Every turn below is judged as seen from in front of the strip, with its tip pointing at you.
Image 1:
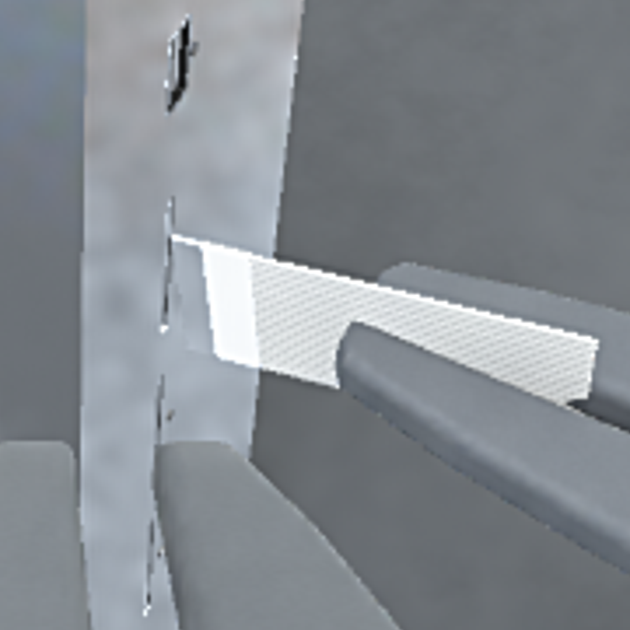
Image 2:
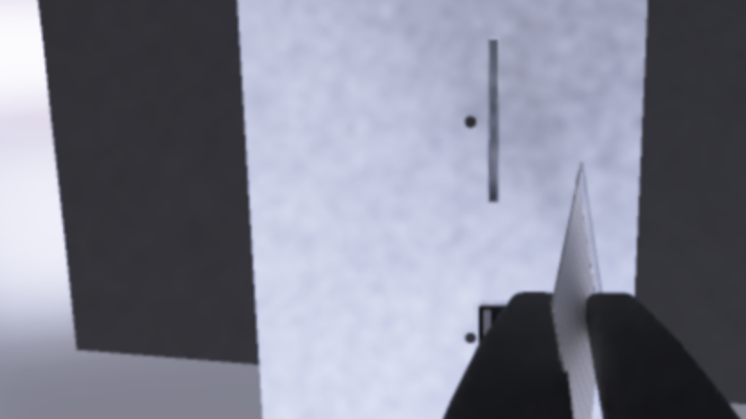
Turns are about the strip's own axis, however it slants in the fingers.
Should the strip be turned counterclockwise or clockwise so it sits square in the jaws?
counterclockwise

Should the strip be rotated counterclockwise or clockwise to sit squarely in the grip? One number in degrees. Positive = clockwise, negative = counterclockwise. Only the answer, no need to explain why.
-10
